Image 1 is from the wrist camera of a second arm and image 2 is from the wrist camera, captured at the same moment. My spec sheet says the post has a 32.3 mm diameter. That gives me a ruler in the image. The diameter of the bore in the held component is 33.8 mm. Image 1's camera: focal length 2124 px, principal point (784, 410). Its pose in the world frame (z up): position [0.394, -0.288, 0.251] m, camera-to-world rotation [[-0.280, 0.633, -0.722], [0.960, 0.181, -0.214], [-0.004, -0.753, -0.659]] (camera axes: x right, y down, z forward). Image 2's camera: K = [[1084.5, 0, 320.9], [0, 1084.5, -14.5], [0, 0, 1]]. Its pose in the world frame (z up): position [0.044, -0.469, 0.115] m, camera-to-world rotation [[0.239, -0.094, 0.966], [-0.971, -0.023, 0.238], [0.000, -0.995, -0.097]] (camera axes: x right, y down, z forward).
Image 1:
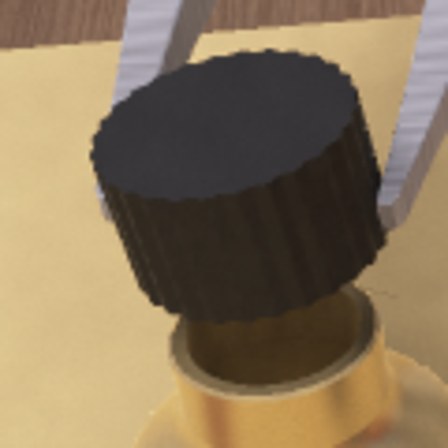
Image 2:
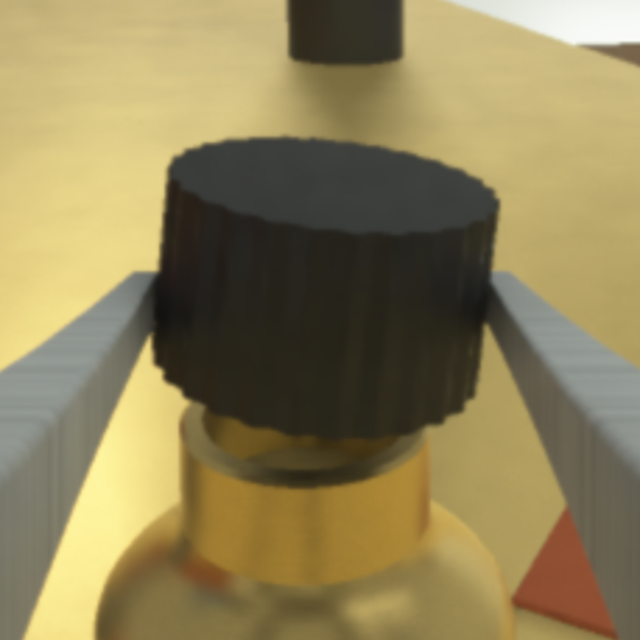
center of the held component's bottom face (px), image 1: (264, 242)
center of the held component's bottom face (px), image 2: (314, 355)
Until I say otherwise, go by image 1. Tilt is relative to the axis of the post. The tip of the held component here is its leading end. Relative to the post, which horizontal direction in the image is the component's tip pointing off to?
Right
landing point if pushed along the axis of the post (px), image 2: (314, 443)
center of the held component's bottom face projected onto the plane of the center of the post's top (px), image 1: (276, 299)
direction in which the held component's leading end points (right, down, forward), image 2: [-0.10, 0.99, 0.09]
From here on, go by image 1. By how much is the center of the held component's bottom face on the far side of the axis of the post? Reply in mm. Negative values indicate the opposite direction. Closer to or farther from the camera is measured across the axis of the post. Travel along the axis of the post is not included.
7.4
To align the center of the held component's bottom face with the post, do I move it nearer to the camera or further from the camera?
nearer
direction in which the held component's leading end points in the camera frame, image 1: [0.11, 0.75, 0.65]
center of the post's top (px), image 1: (274, 330)
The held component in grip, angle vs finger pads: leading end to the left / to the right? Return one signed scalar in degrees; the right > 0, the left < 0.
6
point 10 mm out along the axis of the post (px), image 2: (304, 339)
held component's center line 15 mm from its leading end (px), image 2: (327, 235)
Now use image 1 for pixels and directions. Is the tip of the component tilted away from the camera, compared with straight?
No
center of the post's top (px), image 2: (305, 414)
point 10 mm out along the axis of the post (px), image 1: (263, 278)
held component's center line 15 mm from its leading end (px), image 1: (237, 161)
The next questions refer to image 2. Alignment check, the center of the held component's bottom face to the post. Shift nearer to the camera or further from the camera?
further
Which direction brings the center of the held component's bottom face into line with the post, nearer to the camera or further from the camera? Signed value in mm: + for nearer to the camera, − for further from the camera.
-7.4
